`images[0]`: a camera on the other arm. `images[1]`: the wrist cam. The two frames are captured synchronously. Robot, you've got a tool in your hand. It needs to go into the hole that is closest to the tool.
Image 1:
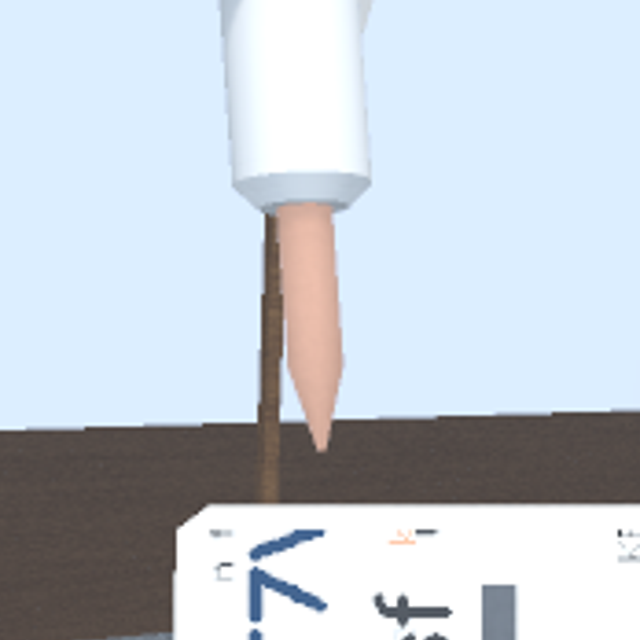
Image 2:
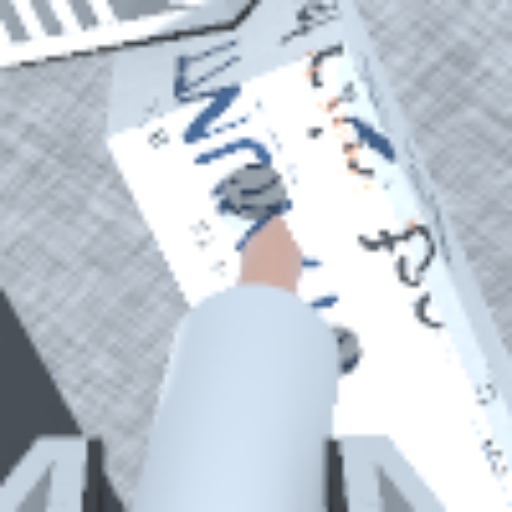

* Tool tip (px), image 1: (321, 450)
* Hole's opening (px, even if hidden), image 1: (316, 509)
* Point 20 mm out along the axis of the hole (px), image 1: (319, 275)
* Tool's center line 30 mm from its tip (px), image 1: (296, 101)
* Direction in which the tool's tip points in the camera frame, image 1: [0.07, 1.00, 0.02]
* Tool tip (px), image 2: (278, 218)
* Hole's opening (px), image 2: (255, 197)
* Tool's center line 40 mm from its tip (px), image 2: (232, 496)
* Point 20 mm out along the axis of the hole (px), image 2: (260, 319)
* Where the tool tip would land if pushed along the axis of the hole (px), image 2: (276, 189)
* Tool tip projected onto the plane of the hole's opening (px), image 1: (320, 510)

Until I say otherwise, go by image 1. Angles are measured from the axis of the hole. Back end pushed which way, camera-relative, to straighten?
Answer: Away from the camera.

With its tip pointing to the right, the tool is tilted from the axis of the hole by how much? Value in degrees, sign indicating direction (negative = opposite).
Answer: 5

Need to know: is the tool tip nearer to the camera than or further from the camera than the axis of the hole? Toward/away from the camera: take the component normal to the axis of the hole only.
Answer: Further

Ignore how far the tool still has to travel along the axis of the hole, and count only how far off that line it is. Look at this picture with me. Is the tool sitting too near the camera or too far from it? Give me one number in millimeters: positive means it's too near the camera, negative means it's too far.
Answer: -2 mm
